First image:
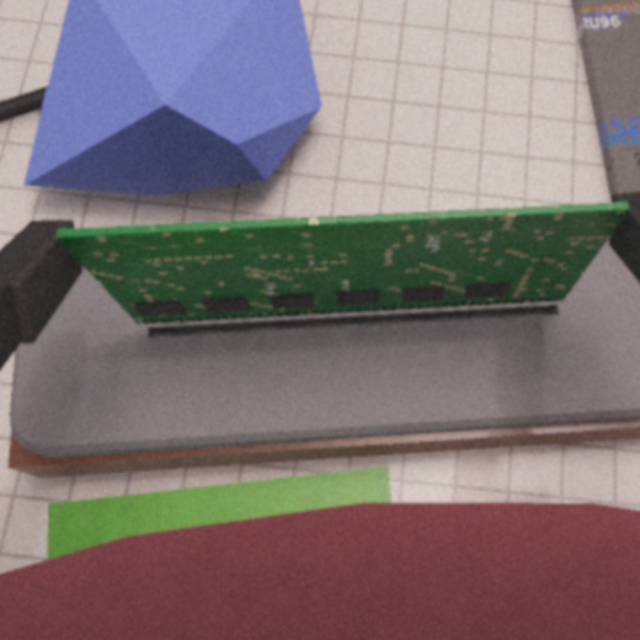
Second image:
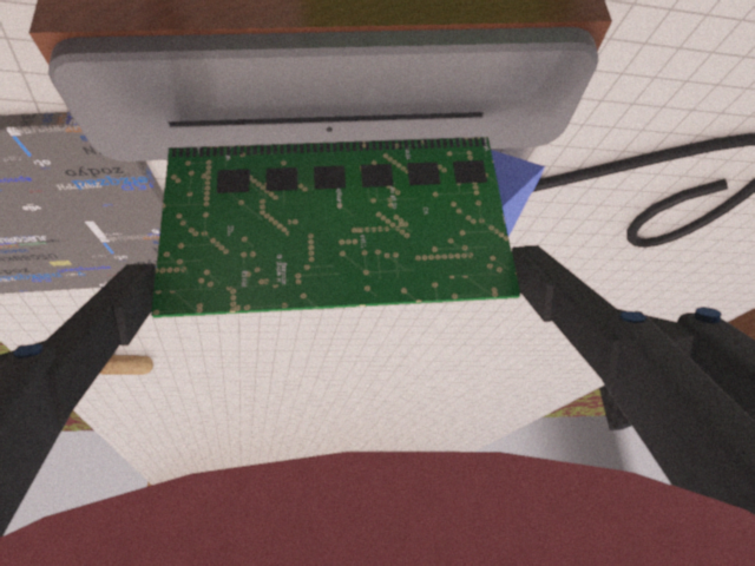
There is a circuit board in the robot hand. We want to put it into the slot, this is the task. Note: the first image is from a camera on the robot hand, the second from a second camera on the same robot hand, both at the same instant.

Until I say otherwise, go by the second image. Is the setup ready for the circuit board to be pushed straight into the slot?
Yes. It's lined up and straight, so slide it straight in.

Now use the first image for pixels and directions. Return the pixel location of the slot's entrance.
(356, 320)

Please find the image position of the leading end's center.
(354, 309)

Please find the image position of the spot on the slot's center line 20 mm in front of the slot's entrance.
(355, 296)

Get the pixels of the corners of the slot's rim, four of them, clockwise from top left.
(155, 326), (550, 305), (552, 314), (155, 337)

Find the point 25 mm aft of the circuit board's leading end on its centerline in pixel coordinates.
(352, 275)

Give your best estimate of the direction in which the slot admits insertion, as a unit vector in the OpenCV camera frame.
[-0.05, 0.35, 0.94]

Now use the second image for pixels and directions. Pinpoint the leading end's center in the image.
(331, 143)

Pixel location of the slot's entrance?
(328, 119)

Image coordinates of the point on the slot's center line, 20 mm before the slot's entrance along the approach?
(331, 171)

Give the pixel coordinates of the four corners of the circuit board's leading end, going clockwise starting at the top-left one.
(177, 146), (480, 136), (479, 139), (178, 150)

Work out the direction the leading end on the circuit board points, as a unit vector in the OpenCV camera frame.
[-0.08, -0.90, 0.43]

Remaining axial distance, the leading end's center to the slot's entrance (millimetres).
9.3 mm

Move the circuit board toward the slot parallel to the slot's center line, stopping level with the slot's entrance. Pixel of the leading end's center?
(330, 119)

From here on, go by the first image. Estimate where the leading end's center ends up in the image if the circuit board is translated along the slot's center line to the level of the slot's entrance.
(354, 320)
